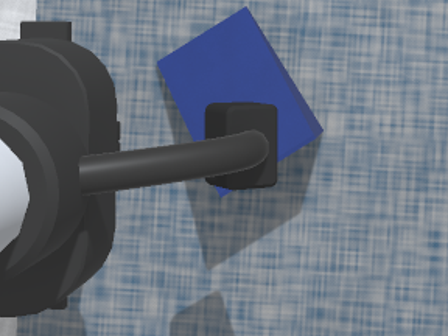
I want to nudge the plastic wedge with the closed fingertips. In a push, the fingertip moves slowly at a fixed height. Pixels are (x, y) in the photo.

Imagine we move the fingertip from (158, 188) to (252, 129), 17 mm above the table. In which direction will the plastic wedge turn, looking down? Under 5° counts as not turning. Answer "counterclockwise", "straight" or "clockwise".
counterclockwise
